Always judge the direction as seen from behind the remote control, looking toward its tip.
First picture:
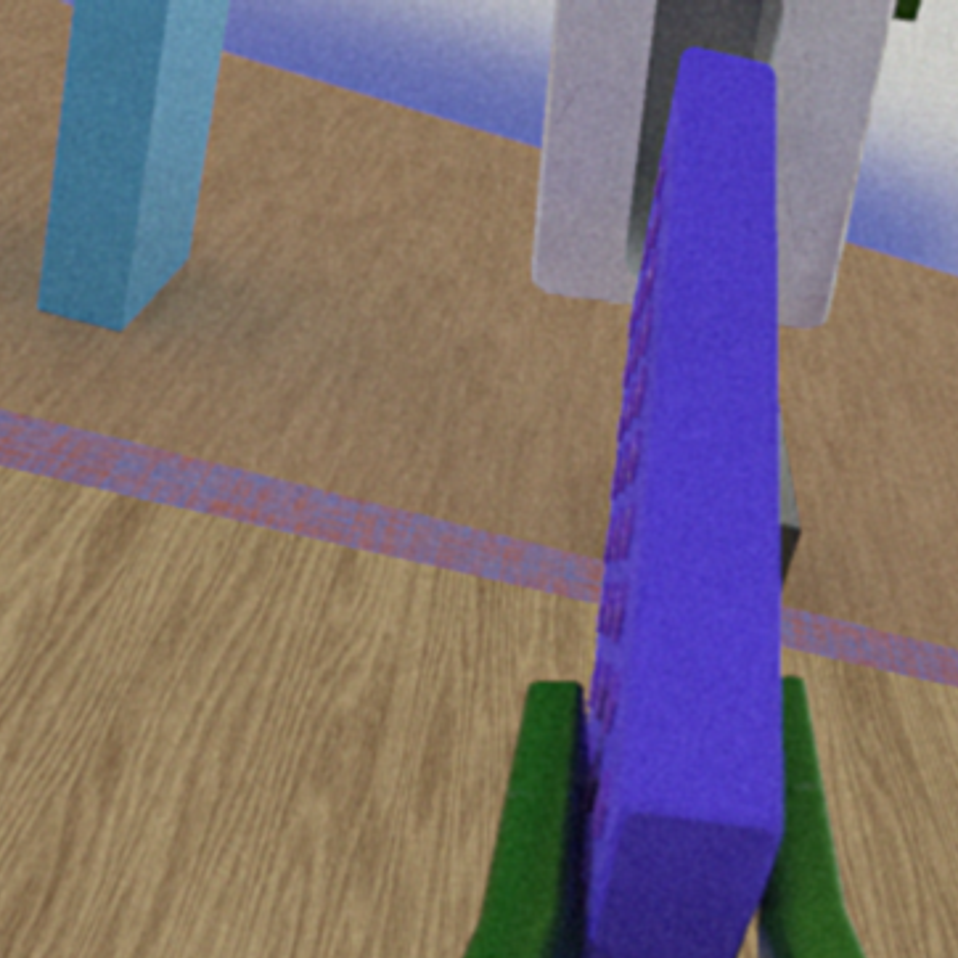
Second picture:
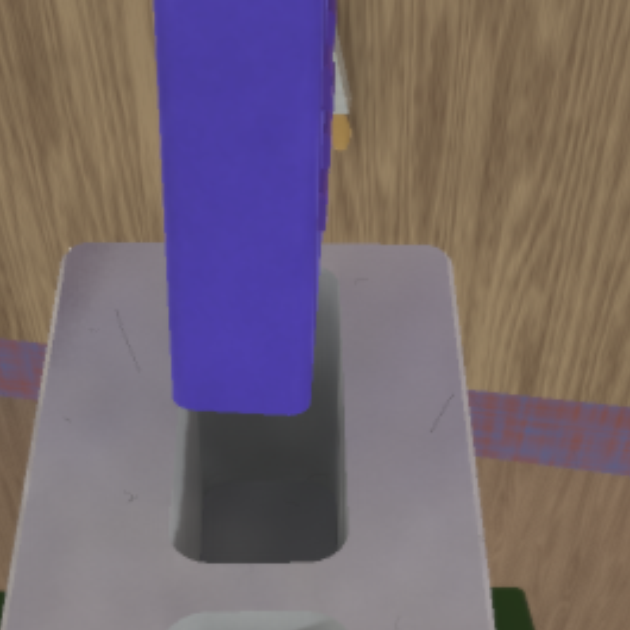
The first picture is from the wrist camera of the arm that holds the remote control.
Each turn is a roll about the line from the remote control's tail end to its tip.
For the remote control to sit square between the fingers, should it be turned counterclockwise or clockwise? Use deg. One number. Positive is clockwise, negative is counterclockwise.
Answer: -12
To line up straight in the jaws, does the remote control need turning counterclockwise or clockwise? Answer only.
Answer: counterclockwise
